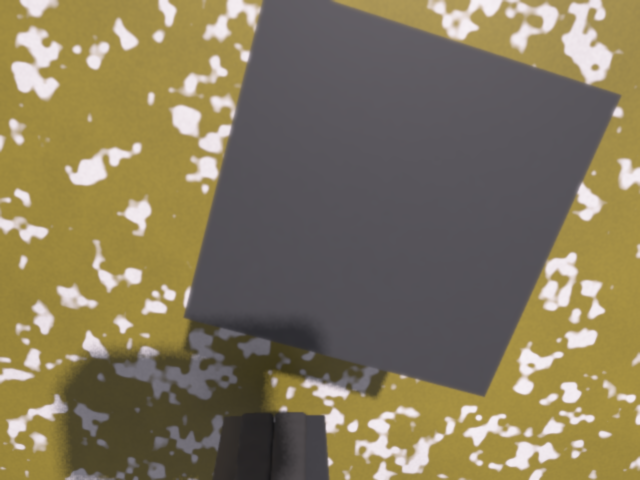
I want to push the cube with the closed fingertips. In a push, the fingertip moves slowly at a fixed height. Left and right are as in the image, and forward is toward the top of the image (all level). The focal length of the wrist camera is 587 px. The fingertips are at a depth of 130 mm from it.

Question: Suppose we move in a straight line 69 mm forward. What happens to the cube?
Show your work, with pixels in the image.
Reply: The push goes from (277, 443) to (266, 129).
In the image, it goes mostly up.
The center of mass is at (373, 175). Projected to the push's height, it's at (368, 165).
The push's line passes left of the center of mass.
Pushing up, left of the center of mass, turns it clockwise.
Answer: It slides, and turns clockwise by about 40° (seen from above).
